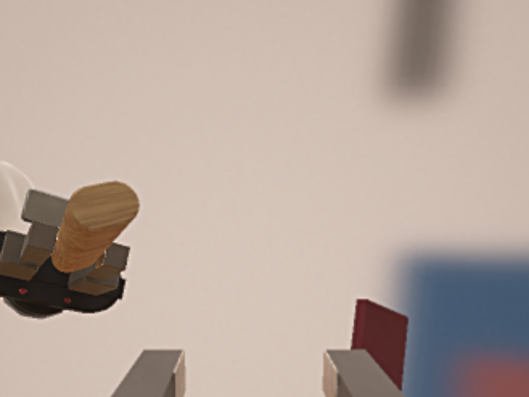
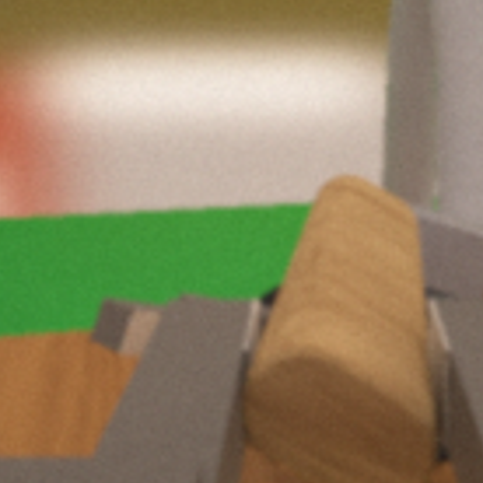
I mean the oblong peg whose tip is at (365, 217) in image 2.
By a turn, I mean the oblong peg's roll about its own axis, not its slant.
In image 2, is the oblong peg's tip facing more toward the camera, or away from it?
away
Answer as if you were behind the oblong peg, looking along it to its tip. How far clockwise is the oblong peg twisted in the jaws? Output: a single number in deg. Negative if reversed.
31
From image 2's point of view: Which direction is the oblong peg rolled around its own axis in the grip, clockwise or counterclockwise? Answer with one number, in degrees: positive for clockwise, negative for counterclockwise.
31
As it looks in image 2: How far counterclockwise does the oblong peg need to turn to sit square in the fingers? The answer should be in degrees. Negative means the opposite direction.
31
